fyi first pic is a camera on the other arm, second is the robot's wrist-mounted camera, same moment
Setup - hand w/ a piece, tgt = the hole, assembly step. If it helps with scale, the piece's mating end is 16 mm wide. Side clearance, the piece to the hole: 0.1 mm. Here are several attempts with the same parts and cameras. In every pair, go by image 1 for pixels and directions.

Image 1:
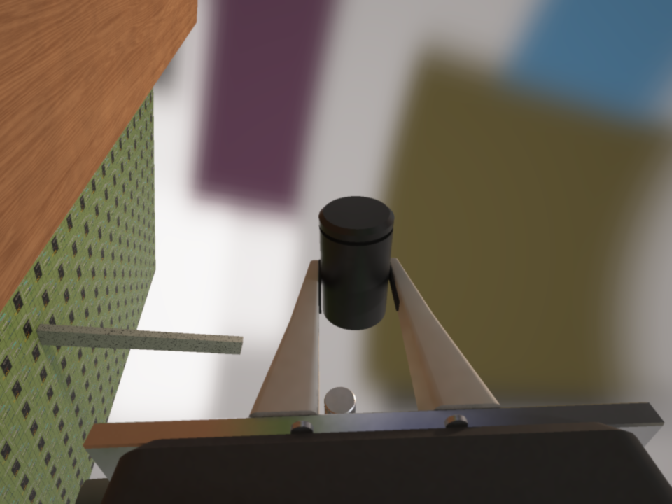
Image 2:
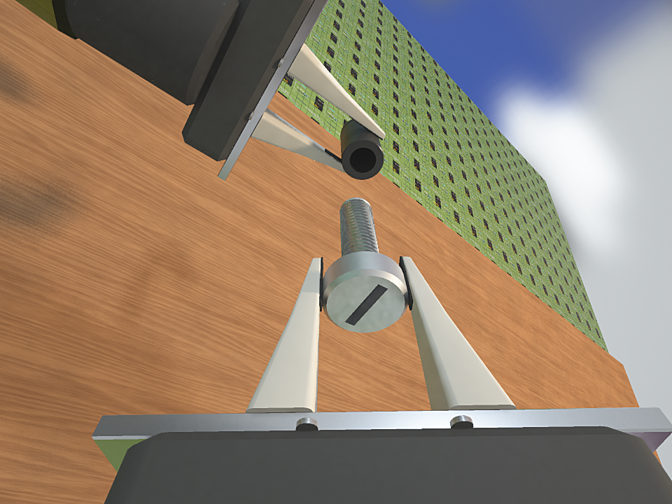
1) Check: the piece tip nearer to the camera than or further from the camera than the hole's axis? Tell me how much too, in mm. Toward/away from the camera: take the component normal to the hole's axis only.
Nearer, 4.8 mm
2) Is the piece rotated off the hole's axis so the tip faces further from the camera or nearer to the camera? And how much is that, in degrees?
0°
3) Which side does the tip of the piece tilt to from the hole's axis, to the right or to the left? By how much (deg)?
0°
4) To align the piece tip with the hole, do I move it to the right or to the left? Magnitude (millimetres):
Right, 5.9 mm
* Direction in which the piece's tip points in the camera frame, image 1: [-0.01, -0.81, -0.58]

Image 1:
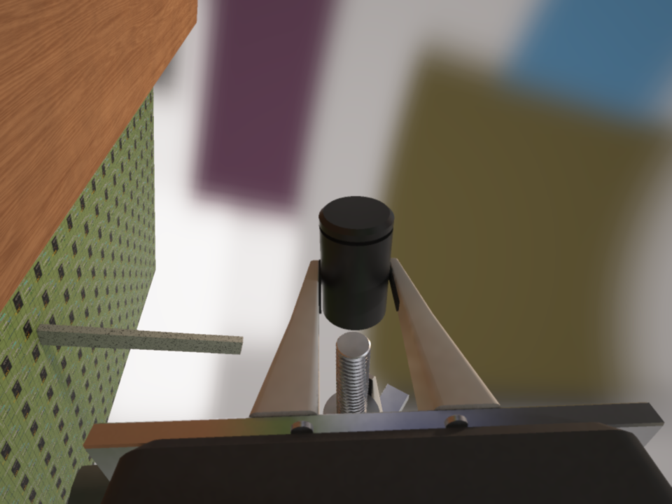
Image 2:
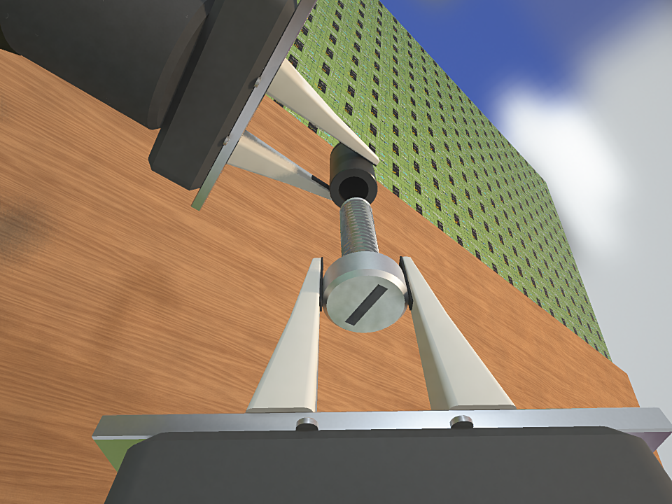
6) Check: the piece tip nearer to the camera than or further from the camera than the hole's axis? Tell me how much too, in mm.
0.0 mm
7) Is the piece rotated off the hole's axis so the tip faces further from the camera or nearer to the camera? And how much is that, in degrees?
0°
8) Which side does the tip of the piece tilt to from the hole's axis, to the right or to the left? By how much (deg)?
0°
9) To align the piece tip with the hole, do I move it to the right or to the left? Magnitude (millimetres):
0.0 mm
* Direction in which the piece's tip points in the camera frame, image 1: [-0.01, -0.81, -0.58]

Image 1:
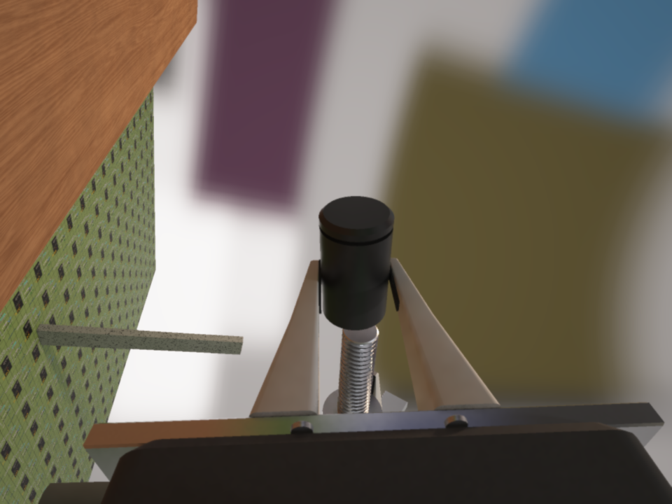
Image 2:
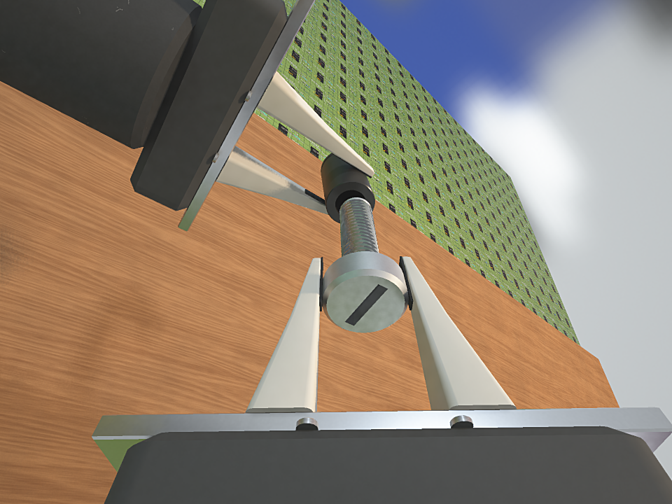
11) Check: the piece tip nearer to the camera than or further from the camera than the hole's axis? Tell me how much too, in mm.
Nearer, 0.7 mm
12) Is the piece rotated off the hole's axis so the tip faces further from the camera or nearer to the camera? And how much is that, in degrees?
Further, 4°
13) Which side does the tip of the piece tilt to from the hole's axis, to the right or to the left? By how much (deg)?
Right, 3°
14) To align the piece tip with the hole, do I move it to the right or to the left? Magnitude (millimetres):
Left, 3.0 mm
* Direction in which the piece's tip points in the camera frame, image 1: [0.04, -0.85, -0.52]

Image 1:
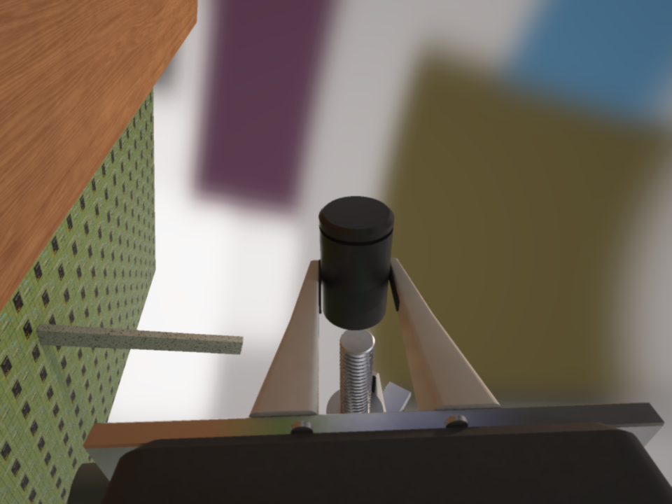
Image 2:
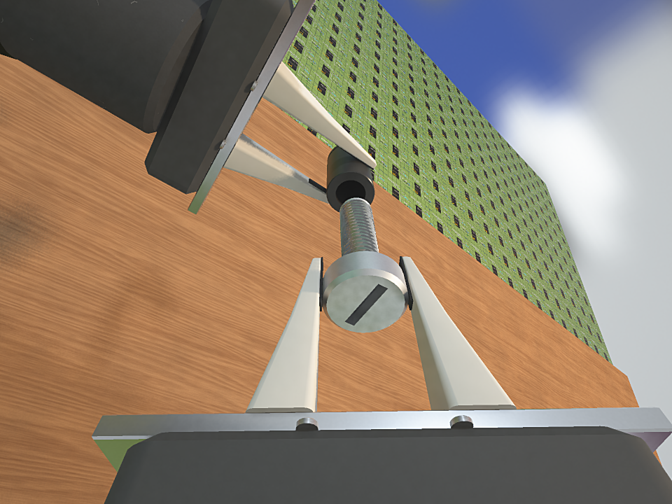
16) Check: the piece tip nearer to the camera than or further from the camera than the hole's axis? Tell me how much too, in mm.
Further, 0.9 mm
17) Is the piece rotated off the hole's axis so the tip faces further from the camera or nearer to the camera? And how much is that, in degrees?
0°
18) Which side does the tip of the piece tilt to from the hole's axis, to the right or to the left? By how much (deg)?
0°
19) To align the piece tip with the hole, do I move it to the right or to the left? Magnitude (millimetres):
Left, 1.7 mm
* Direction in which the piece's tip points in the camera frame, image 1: [-0.01, -0.81, -0.58]
